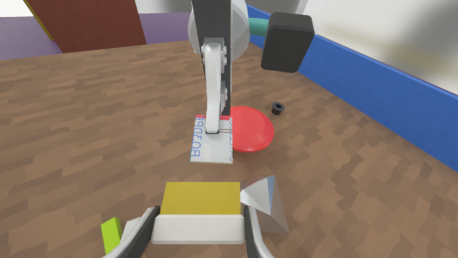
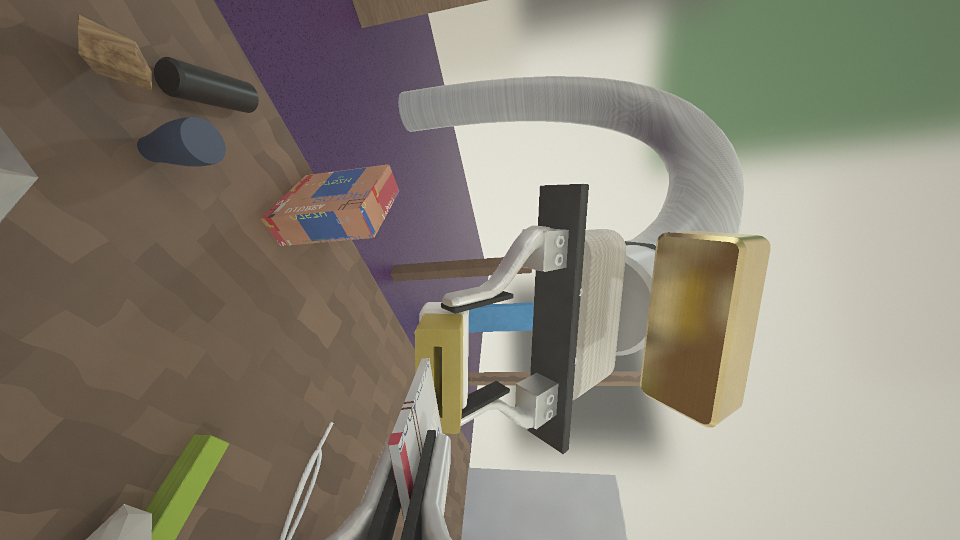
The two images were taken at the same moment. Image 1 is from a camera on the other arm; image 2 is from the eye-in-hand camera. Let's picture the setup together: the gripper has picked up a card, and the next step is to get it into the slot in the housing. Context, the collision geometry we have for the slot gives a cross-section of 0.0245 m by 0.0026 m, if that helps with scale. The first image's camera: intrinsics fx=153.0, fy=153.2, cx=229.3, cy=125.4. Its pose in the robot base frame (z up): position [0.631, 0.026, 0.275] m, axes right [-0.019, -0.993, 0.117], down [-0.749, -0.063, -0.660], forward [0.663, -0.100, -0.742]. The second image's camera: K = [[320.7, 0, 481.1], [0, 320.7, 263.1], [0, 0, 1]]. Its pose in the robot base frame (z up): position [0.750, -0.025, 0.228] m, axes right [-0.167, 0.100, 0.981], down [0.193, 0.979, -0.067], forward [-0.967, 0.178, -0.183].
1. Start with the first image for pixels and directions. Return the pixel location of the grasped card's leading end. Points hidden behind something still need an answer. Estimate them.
(211, 162)
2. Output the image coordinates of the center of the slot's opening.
(205, 184)
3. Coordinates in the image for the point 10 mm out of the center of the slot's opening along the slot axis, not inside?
(206, 166)
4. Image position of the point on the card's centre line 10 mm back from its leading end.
(212, 146)
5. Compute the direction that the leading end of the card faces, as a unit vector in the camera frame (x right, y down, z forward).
[0.00, 0.85, -0.53]
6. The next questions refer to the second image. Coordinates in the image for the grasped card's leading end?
(432, 397)
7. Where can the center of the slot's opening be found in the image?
(438, 382)
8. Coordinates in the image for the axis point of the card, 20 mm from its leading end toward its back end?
(418, 451)
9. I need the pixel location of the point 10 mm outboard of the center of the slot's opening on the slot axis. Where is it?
(433, 402)
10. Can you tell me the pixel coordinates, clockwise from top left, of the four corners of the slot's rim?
(433, 346), (442, 346), (442, 417), (434, 417)
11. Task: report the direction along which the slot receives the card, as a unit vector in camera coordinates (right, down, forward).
[0.00, -0.18, 0.98]
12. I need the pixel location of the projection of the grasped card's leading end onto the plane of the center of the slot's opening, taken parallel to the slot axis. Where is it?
(438, 375)
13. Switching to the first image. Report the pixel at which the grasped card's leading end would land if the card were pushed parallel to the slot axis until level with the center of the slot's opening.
(209, 184)
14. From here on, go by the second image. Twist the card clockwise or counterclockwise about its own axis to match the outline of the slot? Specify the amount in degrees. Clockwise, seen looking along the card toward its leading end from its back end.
9° clockwise
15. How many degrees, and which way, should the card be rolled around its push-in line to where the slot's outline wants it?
9° clockwise.
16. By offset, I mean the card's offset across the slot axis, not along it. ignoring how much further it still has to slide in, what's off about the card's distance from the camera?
it's too close
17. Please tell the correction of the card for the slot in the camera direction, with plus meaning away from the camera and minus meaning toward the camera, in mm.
+3 mm
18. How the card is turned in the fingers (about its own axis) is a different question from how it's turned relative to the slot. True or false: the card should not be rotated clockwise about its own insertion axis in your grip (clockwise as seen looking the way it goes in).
False
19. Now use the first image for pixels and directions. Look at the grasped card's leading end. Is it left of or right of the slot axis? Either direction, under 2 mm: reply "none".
right
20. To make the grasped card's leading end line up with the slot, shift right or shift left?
left
